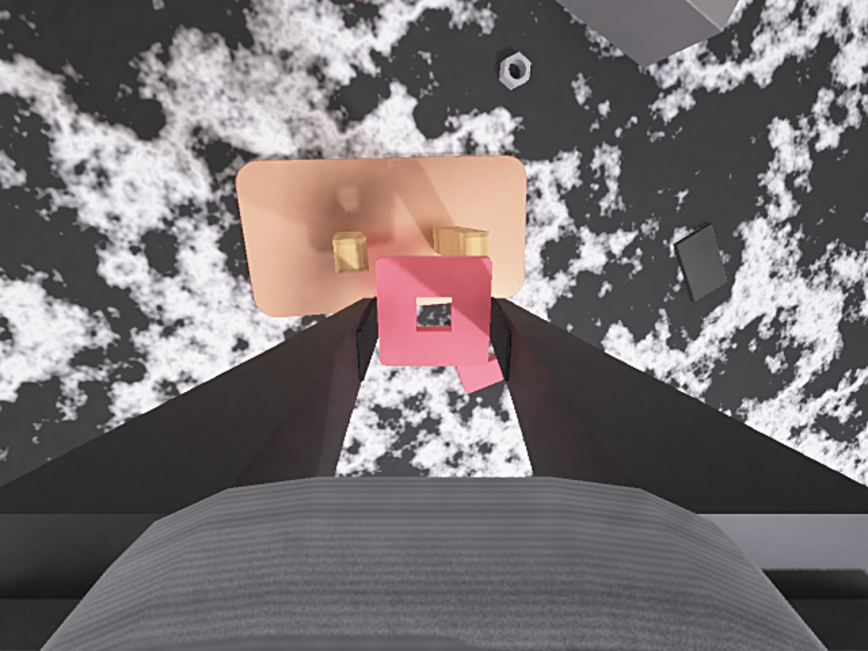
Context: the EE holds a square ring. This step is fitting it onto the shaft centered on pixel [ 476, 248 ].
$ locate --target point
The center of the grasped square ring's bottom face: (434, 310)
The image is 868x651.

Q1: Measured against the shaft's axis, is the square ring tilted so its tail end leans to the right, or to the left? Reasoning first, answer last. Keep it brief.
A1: Leading end at (434, 310)
10 mm back along its center line: (434, 318)
If it were straight, that would be at (439, 316)
The difference has a component of 5.8 px to the left
At about 2.81 px/mm, that's 5.8 / 2.81 = 2.1 mm
Its tail end leans asin(2.1 / 10) = 12° that way, so its leading end points to the right
Answer: left

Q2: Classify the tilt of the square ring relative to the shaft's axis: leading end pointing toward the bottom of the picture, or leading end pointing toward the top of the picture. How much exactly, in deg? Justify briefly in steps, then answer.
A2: Leading end at (434, 310)
10 mm back along its center line: (434, 318)
If it were straight, that would be at (439, 316)
The difference has a component of 1.9 px toward the bottom of the picture
At about 2.78 px/mm, that's 1.9 / 2.78 = 0.7 mm
Its tail end leans asin(0.7 / 10) = 4° that way, so its leading end points toward the top of the picture
Answer: 4° up

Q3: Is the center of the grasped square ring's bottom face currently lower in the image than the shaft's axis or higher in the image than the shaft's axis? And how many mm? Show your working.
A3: Leading end at (434, 310), shaft at (476, 248)
Gap along the axis ≈ 11.8 mm
Pushed straight on, it lands at (427, 303)
Its miss has a component of 52.9 px toward the bottom of the picture
Scale that way ≈ 2.52 px/mm
Offset = 52.9 / 2.52 = 21.0 mm
Answer: 21.0 mm lower

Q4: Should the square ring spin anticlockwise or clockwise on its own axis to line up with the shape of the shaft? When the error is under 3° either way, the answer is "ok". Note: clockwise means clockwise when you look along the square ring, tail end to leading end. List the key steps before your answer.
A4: Across its leading end, its midline runs from (379, 310) to (488, 310)
Matched to the shaft, that would run from (379, 311) to (488, 308)
So it's rolled about 2° clockwise
Answer: ok

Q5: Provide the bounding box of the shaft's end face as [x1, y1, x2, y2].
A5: [465, 236, 487, 260]

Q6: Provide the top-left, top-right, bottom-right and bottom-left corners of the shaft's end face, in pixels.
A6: (465, 238), (487, 236), (487, 259), (466, 260)

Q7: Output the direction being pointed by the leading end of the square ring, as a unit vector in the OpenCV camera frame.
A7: [0.00, -0.33, 0.94]
